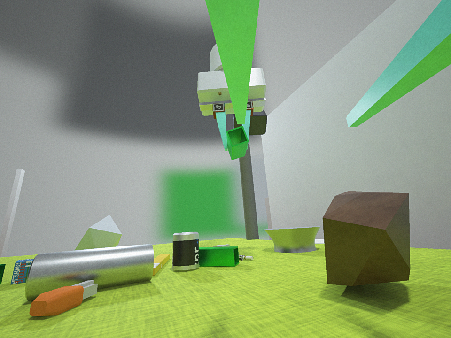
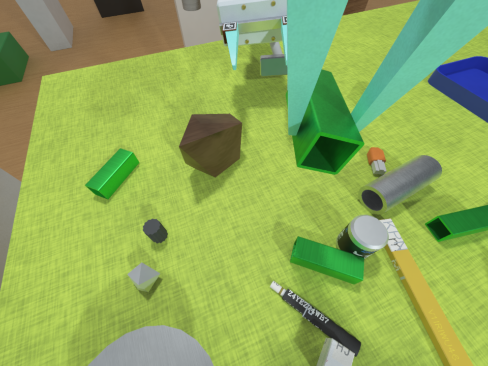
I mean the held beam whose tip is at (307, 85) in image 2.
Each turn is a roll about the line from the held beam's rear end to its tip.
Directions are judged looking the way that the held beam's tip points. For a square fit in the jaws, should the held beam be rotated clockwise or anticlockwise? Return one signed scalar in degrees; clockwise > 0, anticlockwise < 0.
-15
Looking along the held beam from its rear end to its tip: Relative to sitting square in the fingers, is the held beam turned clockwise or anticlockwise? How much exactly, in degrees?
15 deg clockwise
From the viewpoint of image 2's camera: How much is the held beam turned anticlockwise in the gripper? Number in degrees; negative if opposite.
-15
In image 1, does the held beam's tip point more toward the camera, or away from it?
toward
